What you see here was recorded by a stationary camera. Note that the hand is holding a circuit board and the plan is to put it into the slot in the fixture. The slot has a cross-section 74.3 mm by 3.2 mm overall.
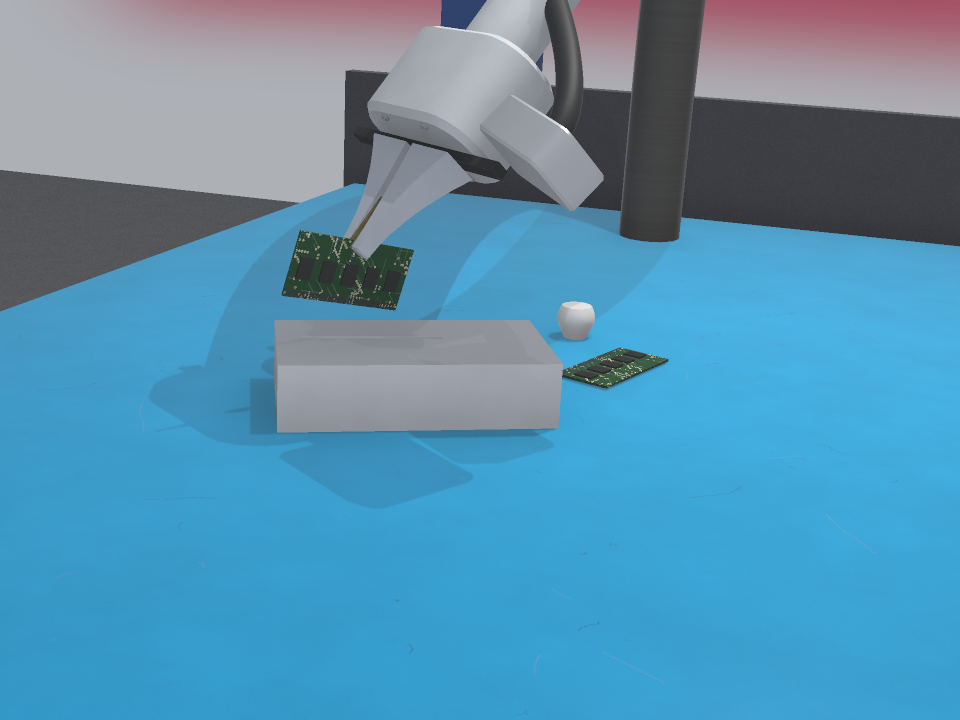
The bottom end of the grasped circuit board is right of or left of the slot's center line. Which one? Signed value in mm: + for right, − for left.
-16.8
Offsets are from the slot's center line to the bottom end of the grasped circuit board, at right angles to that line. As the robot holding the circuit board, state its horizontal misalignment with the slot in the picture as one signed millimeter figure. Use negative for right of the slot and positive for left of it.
+16.8 mm
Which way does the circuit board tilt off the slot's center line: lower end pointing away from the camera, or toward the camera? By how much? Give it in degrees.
Toward, 2 degrees
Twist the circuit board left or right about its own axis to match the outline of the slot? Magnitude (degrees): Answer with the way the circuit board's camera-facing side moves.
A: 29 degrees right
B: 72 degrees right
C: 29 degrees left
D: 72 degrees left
C
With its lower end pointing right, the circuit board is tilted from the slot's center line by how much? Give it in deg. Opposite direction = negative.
-15
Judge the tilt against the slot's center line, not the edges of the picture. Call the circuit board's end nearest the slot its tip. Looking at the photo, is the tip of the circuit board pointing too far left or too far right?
It's pointing too far left.
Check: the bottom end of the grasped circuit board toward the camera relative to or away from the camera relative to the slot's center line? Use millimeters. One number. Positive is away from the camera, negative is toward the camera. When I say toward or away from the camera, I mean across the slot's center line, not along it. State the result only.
-0.6
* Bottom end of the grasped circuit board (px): (340, 303)
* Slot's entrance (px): (371, 337)
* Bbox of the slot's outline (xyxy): [300, 336, 441, 338]
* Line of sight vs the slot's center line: 74 degrees
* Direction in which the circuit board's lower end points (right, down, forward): [-0.31, 0.92, 0.23]
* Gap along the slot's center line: 18.5 mm
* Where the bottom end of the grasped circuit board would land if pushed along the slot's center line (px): (339, 337)
